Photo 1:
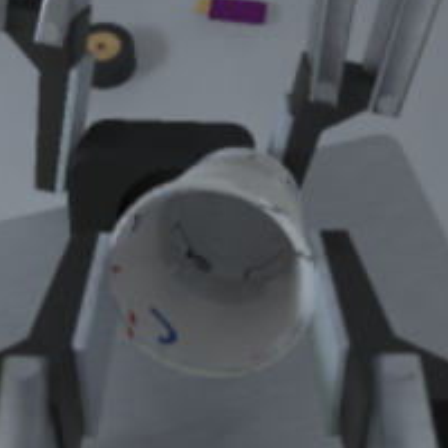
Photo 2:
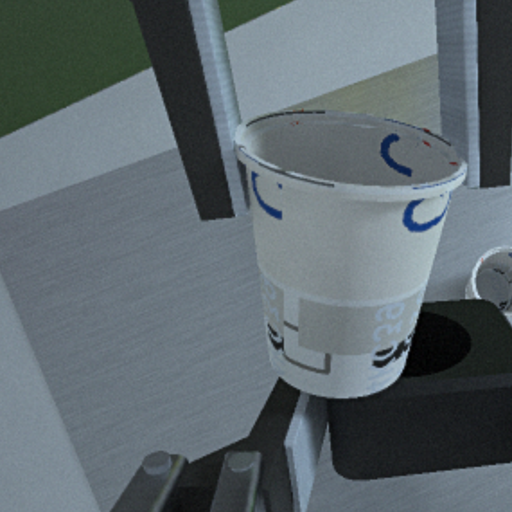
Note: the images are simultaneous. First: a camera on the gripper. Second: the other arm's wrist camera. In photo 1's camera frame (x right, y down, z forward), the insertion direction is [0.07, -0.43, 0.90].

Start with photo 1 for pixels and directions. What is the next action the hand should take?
Swing the grasped beaker's rear end 8 degrees right and 6 degrees farther from the camera, pivoting on its tip. Move the grasped beaker 15.1 mm left and 9.1 mm farther from the camera. Then slide it straight in.
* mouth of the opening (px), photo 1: (177,225)
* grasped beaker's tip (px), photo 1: (240,205)
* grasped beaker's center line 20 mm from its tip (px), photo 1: (228,234)
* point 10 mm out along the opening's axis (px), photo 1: (173,244)
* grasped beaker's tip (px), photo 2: (338,353)
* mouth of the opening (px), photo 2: (404,340)
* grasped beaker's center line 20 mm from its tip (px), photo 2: (344,273)
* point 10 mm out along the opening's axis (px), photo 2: (404,302)
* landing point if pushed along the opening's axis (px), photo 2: (339,363)
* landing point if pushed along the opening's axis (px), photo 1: (240,201)
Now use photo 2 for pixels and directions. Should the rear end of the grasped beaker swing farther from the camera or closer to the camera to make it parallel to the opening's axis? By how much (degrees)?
6 degrees farther
